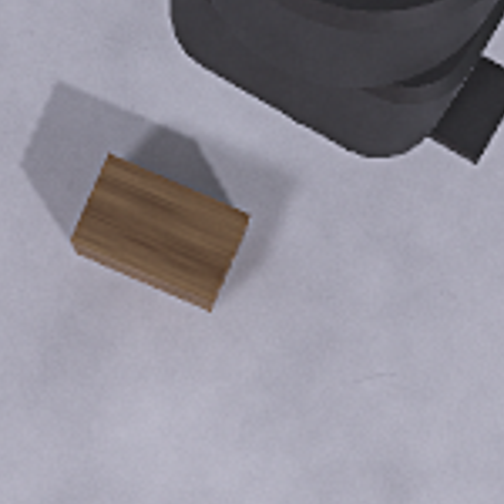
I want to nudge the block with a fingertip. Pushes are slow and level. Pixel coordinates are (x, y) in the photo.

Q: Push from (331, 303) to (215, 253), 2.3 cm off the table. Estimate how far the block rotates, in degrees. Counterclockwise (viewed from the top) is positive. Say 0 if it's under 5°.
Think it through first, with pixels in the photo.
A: In the photo, it goes mostly left.
The center of mass is at (160, 234).
The push's line passes through the center of mass.
Pushing left, through the center of mass, slides it with almost no turn.
Answer: 0
